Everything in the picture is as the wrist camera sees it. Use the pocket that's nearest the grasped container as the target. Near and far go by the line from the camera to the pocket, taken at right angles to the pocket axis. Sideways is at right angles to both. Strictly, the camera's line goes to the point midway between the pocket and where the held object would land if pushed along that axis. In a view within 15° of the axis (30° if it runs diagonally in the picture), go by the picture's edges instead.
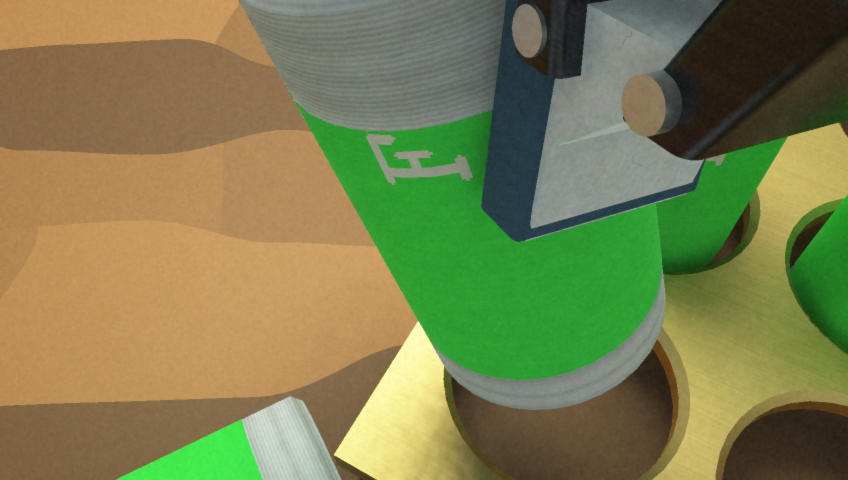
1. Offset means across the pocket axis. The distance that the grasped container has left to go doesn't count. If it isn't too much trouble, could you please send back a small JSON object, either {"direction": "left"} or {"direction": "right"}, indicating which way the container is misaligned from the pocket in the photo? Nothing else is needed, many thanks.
{"direction": "left"}
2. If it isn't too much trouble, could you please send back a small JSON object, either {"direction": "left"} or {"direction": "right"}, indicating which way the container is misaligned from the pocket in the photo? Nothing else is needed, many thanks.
{"direction": "left"}
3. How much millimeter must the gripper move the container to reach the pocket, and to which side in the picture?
9 mm to the right
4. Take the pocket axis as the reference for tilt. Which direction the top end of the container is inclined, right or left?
It is inclined to the left.
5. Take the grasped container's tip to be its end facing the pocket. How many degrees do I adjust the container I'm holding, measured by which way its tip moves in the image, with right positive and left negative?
-19°
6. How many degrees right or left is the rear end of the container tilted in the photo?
19° left.
